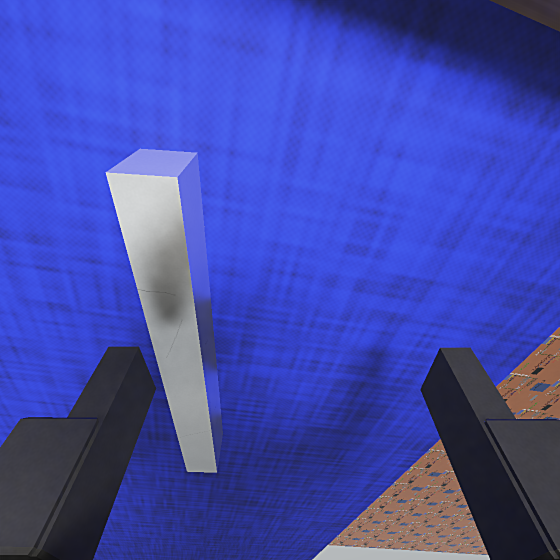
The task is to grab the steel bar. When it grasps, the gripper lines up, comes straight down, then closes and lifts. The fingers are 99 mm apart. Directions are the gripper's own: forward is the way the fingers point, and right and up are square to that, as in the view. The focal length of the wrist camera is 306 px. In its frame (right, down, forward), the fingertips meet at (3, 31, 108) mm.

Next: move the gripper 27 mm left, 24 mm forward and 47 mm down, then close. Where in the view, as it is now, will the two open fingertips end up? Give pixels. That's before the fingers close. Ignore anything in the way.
(136, 385) and (329, 385)

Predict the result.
It's held firmly, and lifts cleanly.

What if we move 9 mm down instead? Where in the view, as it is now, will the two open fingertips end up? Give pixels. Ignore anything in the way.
(155, 381) and (421, 382)
